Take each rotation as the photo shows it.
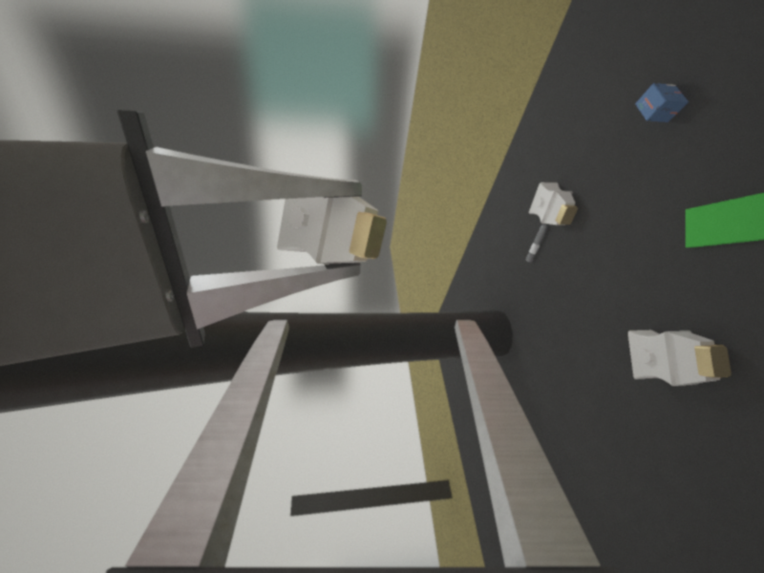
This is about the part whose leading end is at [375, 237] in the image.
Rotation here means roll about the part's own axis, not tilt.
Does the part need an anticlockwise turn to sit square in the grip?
yes

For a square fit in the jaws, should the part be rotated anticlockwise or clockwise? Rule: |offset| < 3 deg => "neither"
anticlockwise
